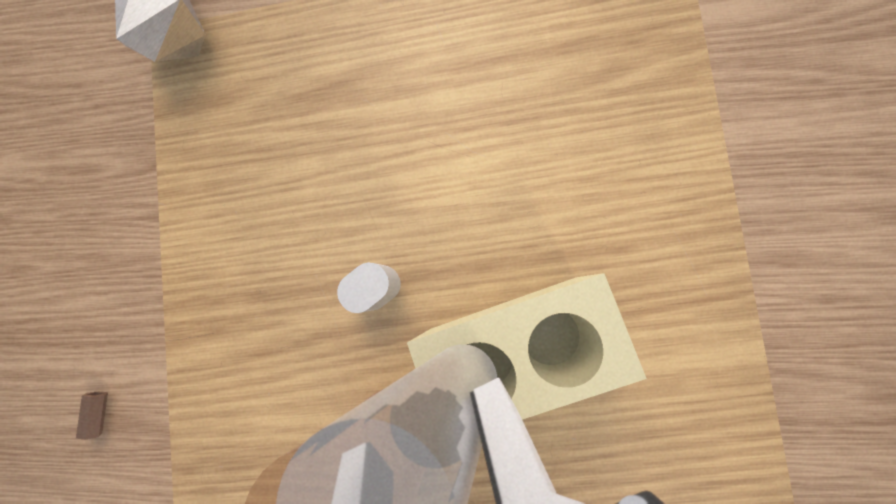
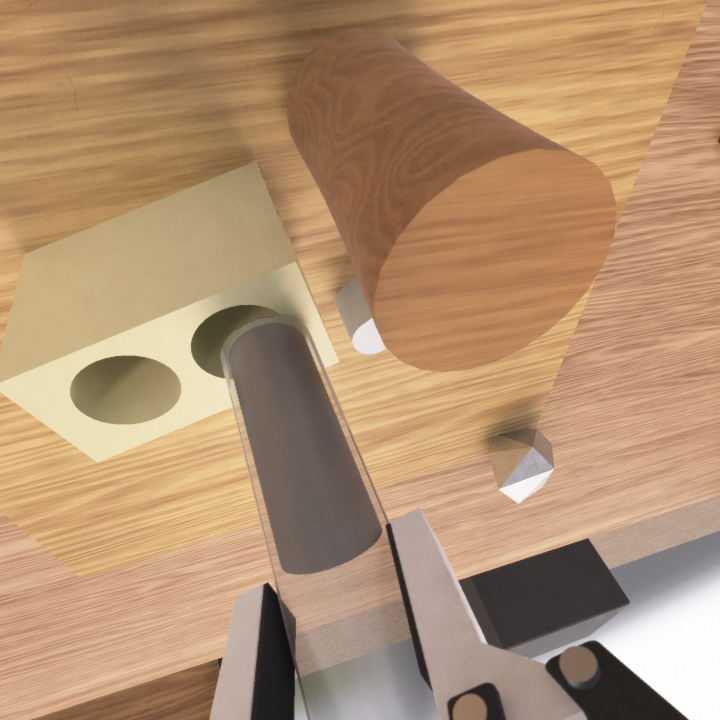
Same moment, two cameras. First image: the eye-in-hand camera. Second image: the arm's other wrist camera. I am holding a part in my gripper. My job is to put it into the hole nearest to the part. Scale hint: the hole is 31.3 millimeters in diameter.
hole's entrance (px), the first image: [479, 378]
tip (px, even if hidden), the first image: [463, 378]
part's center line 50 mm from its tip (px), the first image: [443, 406]
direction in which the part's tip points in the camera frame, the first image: [0.16, 0.12, 0.98]
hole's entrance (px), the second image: [243, 344]
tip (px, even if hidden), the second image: [267, 348]
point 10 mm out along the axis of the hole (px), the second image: [248, 367]
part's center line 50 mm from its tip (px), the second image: [312, 486]
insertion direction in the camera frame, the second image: [-0.31, -0.69, 0.66]
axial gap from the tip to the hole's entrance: 3 mm
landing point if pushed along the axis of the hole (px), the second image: [265, 342]
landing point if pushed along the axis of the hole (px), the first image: [464, 377]
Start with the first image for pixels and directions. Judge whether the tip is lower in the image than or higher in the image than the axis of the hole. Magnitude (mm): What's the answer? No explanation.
higher, 1 mm
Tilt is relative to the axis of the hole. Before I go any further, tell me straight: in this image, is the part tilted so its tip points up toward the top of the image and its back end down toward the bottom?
No
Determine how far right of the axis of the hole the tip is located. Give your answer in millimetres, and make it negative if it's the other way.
-7
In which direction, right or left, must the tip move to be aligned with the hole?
right
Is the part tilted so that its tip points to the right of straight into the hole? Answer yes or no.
yes
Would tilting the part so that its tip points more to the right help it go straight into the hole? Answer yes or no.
no
